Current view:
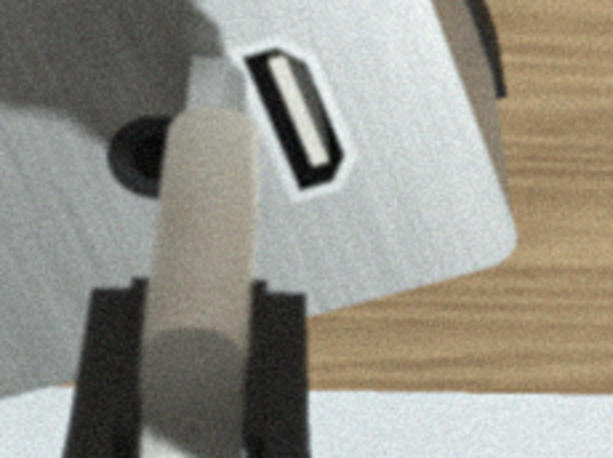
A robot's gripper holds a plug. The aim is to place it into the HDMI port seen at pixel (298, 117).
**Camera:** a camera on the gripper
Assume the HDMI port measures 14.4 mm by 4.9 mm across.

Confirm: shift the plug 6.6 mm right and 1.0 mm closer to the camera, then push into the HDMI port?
Not yet. Twist the plug 21° counterclockwise, as seen from its tail end. Then make that move, and guide it straight in.
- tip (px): x=219, y=126
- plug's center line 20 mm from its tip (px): x=204, y=283
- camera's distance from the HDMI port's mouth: 16.9 cm
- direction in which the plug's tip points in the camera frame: [0.01, -0.44, 0.90]
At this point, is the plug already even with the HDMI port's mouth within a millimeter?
yes
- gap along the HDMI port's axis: 0.2 mm
